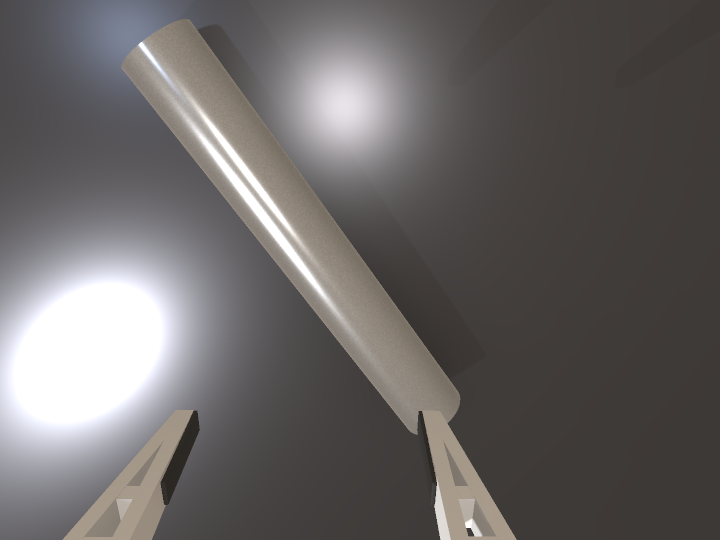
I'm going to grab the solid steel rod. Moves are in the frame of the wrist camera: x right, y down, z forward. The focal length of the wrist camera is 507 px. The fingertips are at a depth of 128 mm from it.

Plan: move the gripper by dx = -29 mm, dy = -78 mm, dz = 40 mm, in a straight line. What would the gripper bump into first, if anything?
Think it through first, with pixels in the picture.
Path of the gripper's tip: (308, 420) to (234, 148)
Height above the table: 113 mm to 46 mm
Nothing is in the way.
Answer: Nothing
